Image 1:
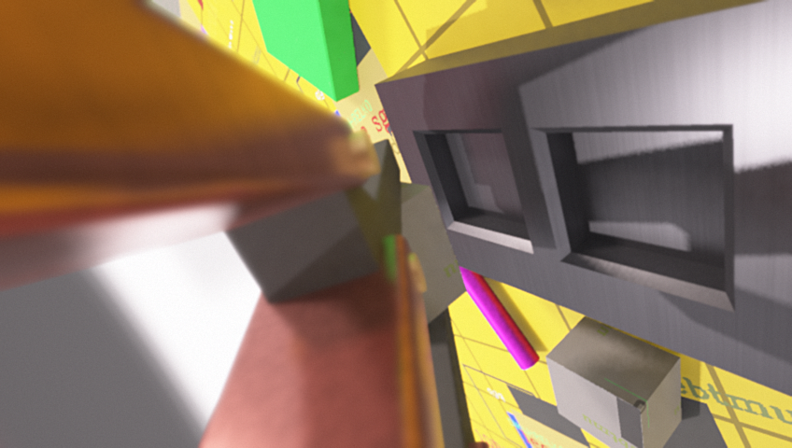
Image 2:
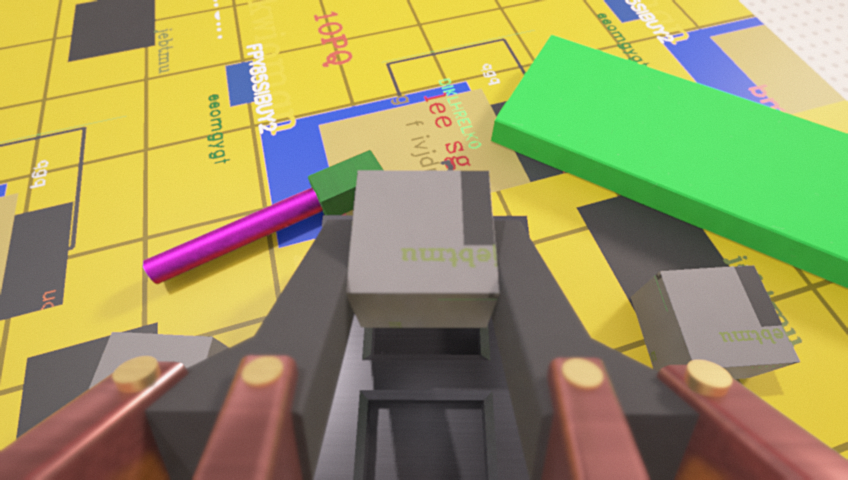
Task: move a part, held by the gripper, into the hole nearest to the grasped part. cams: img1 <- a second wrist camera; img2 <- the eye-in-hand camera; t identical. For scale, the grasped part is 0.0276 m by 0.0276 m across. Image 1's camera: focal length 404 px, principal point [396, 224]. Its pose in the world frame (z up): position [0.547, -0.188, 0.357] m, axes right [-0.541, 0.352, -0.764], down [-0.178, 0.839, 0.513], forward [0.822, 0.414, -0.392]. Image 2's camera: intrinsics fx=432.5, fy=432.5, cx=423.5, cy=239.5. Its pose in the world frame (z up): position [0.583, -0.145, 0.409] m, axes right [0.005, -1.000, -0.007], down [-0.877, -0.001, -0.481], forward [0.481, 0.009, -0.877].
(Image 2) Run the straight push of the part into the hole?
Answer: Yes. It's lined up and straight, so guide it straight in.
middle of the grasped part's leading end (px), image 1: [413, 229]
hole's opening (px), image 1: [468, 188]
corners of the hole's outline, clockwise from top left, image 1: [418, 136], [496, 137], [525, 245], [449, 224]
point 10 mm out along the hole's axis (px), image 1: [441, 206]
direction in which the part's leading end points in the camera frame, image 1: [0.76, -0.51, 0.39]
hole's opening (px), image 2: [426, 299]
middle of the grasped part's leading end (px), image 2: [423, 270]
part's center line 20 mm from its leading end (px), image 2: [422, 227]
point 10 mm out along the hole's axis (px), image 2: [426, 285]
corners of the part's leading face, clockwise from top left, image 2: [369, 220], [479, 220], [486, 327], [360, 327]
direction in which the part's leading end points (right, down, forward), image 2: [0.01, 0.48, 0.88]
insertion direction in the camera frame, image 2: [0.01, 0.48, 0.88]
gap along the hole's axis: 20 mm
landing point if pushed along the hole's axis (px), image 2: [424, 301]
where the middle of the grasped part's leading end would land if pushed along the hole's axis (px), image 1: [470, 190]
